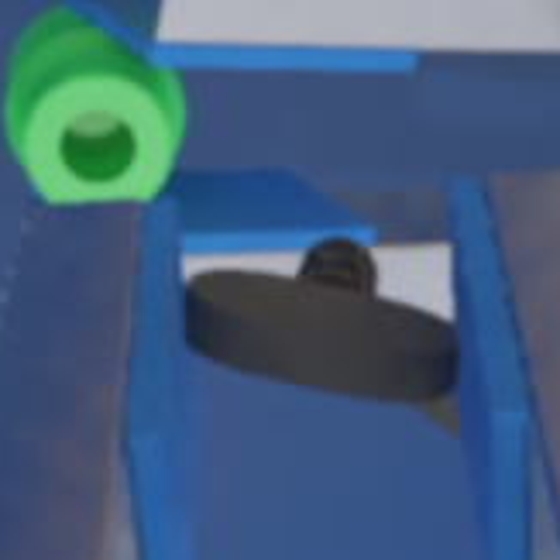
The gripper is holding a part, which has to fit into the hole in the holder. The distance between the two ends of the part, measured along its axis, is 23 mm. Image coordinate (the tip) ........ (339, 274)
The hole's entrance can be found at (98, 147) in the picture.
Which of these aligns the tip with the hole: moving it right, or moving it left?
left
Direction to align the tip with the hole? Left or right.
left
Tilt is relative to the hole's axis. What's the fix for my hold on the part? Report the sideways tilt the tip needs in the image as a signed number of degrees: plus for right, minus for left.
-10°
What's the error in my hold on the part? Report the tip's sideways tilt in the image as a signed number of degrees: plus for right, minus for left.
10°
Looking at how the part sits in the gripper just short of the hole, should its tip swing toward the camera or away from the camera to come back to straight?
Its tip should swing 8° toward the camera.
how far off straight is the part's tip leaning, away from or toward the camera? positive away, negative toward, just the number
+8°
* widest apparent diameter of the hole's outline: 78 px
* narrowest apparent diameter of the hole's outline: 74 px
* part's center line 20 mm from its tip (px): (317, 348)
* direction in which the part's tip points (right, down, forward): [0.06, -0.24, 0.97]
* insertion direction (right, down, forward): [-0.13, -0.34, 0.93]
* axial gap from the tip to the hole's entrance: 38 mm
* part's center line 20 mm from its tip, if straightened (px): (378, 379)
